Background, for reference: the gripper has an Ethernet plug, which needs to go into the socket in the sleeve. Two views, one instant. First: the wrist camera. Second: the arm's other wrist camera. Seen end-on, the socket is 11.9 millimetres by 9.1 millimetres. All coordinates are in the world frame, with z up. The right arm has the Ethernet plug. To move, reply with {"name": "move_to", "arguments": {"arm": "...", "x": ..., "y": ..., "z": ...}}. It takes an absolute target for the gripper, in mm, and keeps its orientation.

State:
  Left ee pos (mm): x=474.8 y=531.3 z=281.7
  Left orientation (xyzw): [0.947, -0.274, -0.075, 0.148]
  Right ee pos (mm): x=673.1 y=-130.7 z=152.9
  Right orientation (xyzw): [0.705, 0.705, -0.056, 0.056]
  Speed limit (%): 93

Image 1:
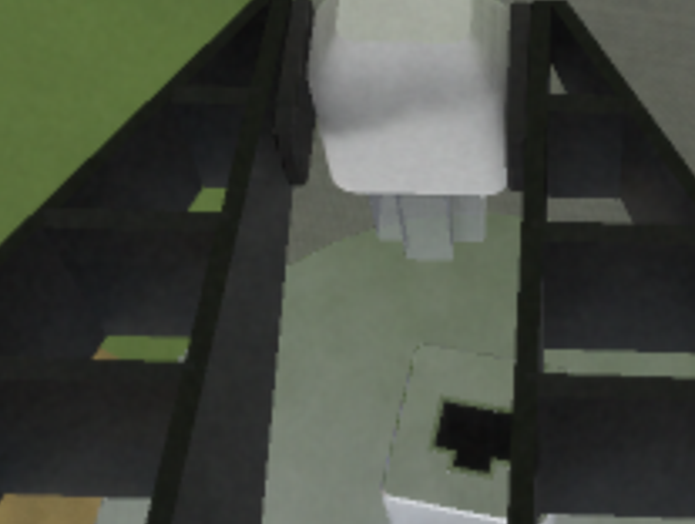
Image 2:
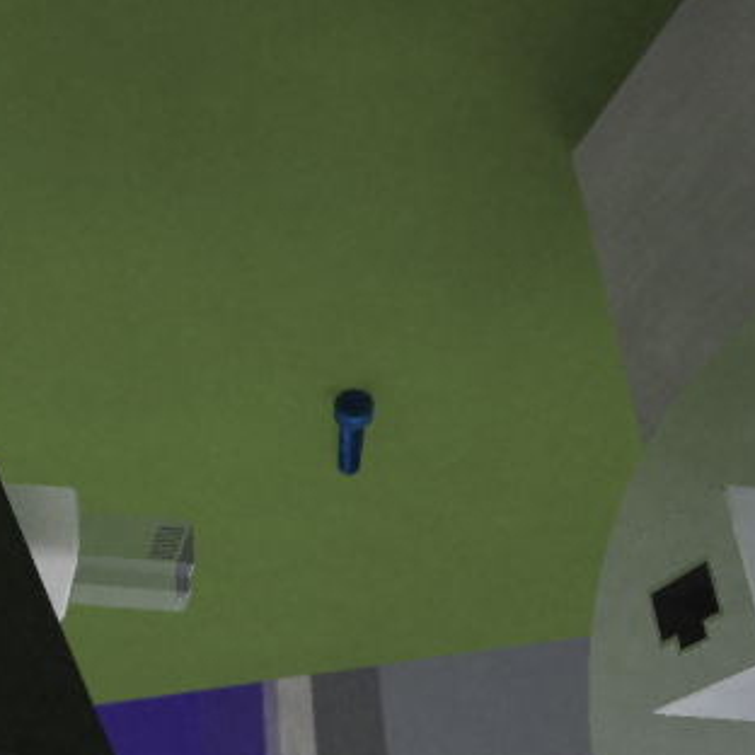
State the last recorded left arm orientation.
[0.947, -0.274, -0.075, 0.148]
